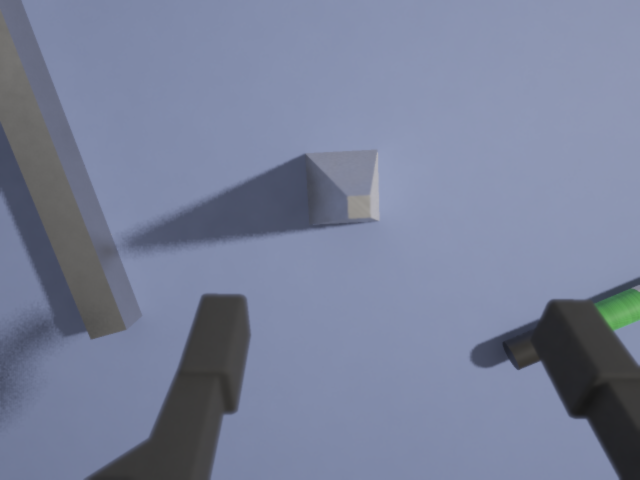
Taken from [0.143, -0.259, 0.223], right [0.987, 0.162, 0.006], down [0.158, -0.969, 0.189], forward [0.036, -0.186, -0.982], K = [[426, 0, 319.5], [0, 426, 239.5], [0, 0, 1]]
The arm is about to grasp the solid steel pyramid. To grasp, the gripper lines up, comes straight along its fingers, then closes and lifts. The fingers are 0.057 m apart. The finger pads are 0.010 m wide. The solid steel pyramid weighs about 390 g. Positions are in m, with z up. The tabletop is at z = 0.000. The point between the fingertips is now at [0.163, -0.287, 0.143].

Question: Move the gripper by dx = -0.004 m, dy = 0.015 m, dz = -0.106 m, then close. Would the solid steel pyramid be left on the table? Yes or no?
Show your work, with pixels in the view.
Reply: Open fingertips: [283, 194] and [414, 196]
Their height above the table: 0.037 m
Way in: clear.
The fingers overlap it by 0.027 m from their tips.
Width at the pads: 0.024 m
Once gripped, the pads press on it about 10° from head-on.
Weight: about 390 g
Center of mass: [346, 191]
The pads can hold that.
Answer: No

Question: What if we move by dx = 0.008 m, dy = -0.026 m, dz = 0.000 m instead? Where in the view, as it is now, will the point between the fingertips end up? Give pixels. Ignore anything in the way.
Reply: [409, 438]

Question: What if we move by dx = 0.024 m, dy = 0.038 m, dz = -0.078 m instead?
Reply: [440, 149]

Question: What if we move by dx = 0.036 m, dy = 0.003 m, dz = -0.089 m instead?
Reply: [444, 244]

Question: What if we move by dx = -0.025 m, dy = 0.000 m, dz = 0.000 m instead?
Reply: [267, 298]

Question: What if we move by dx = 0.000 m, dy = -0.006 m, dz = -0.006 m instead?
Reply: [383, 332]

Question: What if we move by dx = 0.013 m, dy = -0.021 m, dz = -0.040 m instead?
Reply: [401, 340]

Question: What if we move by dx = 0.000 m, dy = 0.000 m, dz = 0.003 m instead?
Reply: [396, 323]
